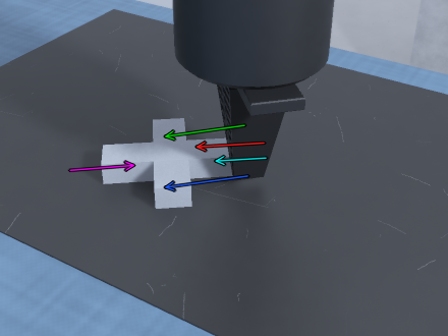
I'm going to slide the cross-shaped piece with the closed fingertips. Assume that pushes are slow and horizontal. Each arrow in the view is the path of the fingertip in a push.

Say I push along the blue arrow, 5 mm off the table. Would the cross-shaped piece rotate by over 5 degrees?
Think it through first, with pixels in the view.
The push goes from (248, 176) to (165, 187).
In the view, it goes mostly left.
The center of mass is at (170, 160).
The push's line passes below the center of mass.
Pushing left, below the center of mass, turns it clockwise.
Answer: Yes
